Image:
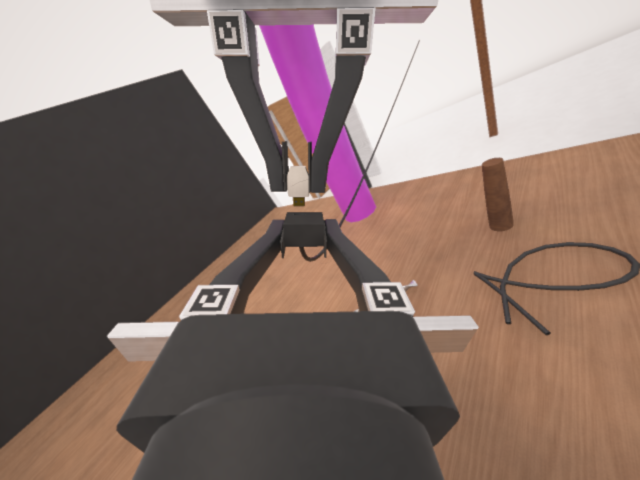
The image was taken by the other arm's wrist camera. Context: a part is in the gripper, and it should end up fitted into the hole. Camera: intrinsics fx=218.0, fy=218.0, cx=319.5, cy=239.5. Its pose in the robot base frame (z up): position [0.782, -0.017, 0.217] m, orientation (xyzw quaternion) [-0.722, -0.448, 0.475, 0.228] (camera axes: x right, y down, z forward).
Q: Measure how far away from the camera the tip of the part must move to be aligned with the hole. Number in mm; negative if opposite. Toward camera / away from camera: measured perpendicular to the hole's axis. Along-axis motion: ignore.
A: -0.4
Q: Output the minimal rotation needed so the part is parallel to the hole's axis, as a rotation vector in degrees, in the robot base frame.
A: [0, 0, 0]
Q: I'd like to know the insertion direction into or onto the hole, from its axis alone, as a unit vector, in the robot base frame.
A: [0.00, -0.50, -0.87]
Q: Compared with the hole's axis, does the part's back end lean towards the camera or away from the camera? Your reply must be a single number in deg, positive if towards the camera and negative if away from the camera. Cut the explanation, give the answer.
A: 0
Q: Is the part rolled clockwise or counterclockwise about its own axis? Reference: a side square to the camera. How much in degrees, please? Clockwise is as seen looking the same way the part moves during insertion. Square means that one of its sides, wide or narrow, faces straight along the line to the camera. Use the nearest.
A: Hard to tell from this view: somewhere between 20° clockwise and 18° counterclockwise. A closer look or another angle would help.
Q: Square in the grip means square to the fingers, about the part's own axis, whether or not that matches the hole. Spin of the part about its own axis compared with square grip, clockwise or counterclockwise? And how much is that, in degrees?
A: Hard to tell from this view: probably between 0° and 39° counterclockwise. I'd look again from closer, or from another side.
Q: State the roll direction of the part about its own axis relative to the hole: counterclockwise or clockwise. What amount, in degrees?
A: Can't tell exactly from this view: somewhere between 5° clockwise and 33° counterclockwise. I'd look again from closer, or from another side.
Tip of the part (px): (299, 205)
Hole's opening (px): (299, 214)
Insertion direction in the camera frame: [-0.01, 0.90, 0.43]
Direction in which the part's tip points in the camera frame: [-0.01, 0.90, 0.43]
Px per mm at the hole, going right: 1.5
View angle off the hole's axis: 71°
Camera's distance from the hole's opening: 15.2 cm
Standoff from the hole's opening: 5.8 mm
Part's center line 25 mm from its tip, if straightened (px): (297, 167)
